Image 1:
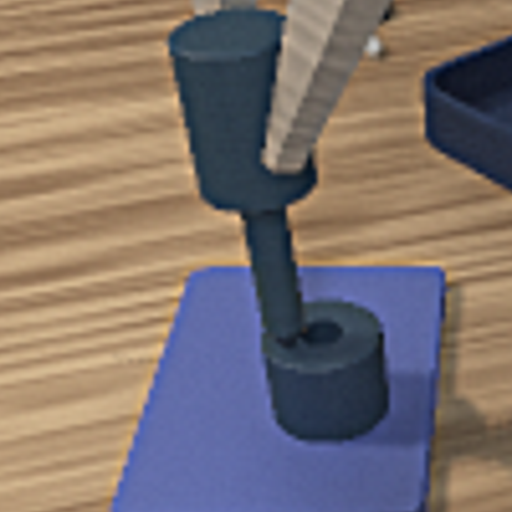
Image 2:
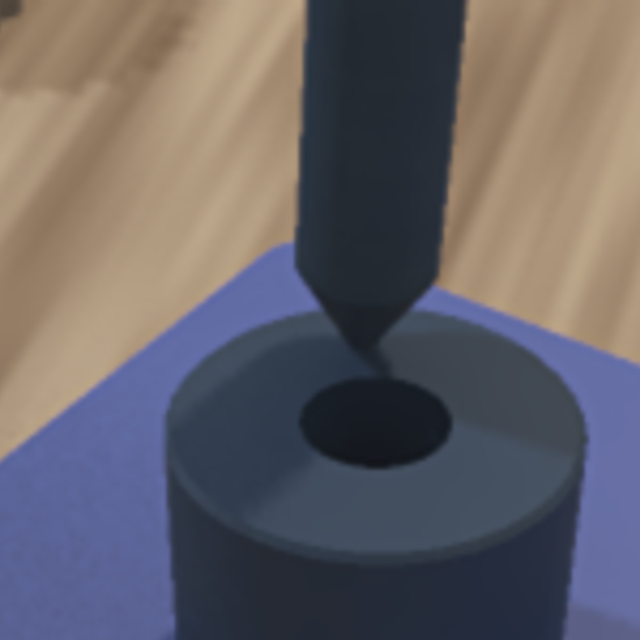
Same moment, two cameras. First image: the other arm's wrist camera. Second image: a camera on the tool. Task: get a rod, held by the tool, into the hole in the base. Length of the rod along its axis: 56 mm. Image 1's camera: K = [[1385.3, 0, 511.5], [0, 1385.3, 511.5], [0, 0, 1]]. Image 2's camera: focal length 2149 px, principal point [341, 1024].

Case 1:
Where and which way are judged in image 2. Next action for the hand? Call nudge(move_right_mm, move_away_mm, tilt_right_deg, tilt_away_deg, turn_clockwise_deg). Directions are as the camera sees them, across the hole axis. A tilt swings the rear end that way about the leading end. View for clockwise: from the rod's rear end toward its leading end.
nudge(0.9, -6.8, -3, 0, 0)
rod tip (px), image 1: [288, 346]
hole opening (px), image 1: [321, 332]
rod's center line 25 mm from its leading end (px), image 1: [265, 218]
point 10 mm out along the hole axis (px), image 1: [314, 285]
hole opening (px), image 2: [375, 421]
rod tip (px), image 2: [361, 340]
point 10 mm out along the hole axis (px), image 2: [381, 242]
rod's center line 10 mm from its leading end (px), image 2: [374, 162]
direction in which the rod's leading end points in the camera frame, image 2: [-0.06, 0.63, 0.78]
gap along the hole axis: 0.2 mm
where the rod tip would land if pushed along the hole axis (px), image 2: [361, 343]
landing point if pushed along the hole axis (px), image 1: [288, 347]
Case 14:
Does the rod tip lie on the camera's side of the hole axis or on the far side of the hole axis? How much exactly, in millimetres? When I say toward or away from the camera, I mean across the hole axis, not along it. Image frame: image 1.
3.2 mm to the camera's side
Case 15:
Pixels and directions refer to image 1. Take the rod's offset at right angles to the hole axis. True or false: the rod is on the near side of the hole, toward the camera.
True
